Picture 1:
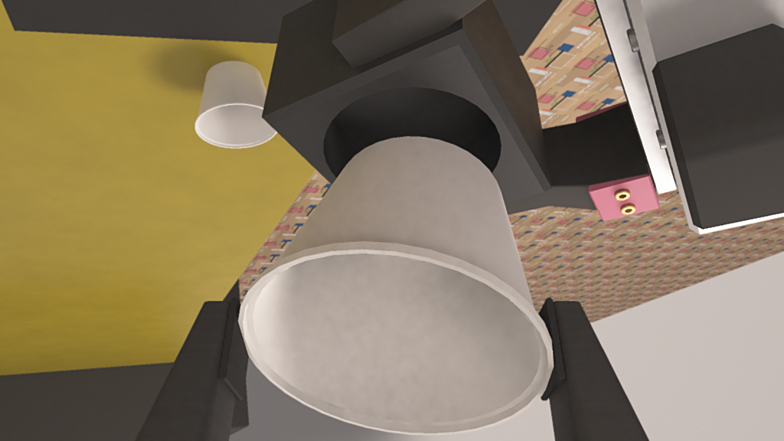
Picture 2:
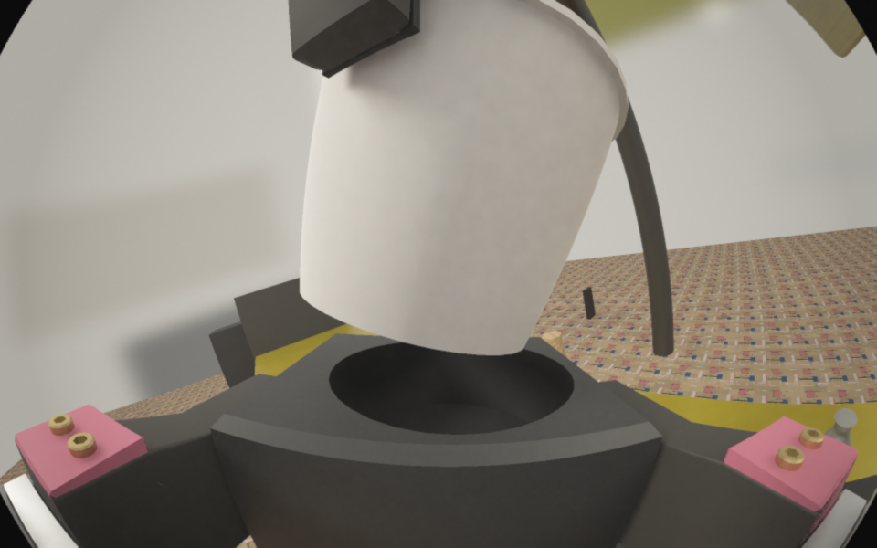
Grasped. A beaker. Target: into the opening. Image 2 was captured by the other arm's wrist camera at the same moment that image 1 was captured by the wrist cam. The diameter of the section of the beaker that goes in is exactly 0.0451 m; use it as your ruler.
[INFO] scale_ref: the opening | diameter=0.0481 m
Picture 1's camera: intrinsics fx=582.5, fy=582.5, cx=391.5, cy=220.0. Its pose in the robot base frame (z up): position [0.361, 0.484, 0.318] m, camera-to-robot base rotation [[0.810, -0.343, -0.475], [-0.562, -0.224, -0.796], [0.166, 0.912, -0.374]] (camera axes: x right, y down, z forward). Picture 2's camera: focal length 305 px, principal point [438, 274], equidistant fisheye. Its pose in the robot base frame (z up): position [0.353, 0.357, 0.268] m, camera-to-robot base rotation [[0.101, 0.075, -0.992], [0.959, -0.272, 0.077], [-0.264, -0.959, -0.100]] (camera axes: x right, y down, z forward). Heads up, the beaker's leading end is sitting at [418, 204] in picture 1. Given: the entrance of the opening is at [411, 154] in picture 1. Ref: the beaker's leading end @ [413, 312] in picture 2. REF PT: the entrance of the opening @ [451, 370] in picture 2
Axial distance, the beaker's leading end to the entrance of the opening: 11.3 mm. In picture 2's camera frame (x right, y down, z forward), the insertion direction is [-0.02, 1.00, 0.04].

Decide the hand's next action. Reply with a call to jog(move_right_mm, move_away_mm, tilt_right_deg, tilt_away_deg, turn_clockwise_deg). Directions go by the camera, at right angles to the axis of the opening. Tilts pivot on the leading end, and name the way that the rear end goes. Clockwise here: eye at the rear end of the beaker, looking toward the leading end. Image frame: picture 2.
jog(7.9, -2.2, -13, 0, 0)
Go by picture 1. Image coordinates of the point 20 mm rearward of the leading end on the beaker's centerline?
[409, 258]
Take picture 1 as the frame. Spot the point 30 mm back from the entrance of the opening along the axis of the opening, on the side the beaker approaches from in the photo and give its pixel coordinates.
[410, 247]
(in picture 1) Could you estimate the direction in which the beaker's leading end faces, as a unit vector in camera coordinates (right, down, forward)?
[0.15, -0.68, 0.71]
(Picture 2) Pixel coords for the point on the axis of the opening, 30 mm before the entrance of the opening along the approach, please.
[455, 217]
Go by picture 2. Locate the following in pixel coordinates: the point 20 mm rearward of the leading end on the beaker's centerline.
[438, 215]
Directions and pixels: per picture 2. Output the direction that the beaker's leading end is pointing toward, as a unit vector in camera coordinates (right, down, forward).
[-0.25, 0.97, 0.03]
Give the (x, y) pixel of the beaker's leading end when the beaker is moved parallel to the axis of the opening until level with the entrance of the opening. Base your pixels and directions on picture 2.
[413, 366]
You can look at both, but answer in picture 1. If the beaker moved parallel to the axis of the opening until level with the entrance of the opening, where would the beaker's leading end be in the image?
[418, 172]
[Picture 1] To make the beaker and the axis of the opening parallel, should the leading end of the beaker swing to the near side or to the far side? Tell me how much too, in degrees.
Near side, 11.7 degrees
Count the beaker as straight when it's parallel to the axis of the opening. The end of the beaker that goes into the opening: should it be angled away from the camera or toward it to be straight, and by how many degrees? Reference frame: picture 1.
Toward the camera, 11.7°
